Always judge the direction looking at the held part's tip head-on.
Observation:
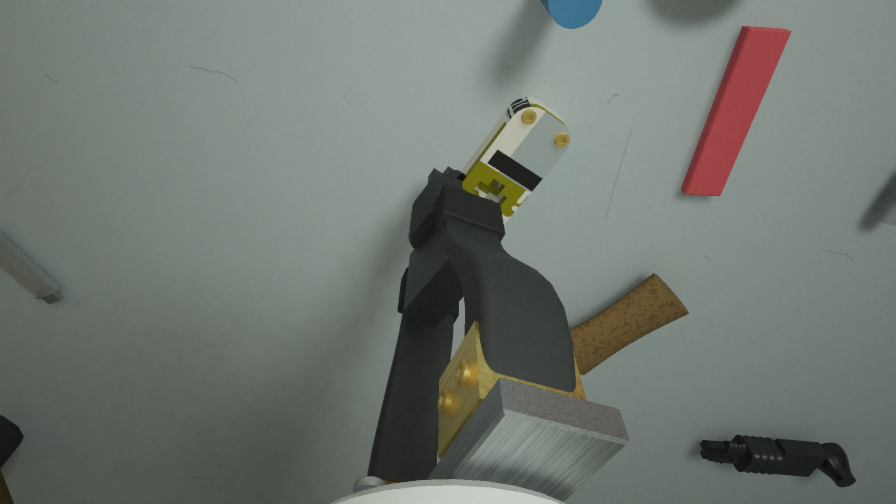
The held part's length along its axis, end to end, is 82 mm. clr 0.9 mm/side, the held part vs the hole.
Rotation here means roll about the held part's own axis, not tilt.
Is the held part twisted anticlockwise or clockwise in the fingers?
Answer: Anticlockwise
